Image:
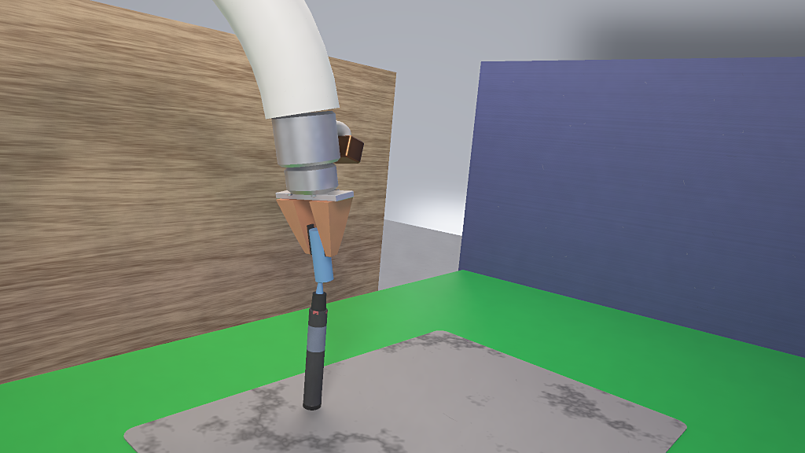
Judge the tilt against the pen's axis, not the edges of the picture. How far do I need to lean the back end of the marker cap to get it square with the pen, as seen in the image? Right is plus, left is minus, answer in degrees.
10°
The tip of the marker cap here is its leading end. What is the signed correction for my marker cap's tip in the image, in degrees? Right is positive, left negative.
-10°
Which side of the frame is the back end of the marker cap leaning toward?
Left
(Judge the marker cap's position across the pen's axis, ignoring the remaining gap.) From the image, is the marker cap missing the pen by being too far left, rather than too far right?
No
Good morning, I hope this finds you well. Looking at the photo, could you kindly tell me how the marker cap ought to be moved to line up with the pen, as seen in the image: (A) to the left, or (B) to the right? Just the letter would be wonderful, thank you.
A
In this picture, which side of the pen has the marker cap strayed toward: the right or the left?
It has strayed toward the right.
